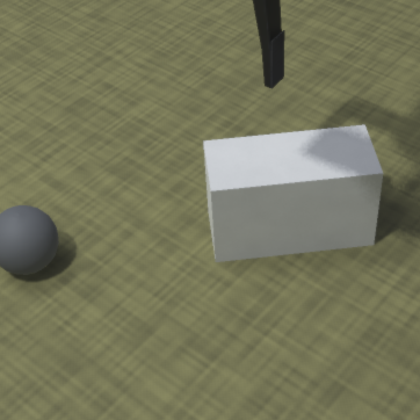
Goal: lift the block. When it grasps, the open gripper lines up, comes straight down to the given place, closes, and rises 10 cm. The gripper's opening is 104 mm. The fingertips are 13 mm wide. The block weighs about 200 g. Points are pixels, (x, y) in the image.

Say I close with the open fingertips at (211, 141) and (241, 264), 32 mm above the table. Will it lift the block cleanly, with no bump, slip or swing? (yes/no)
yes
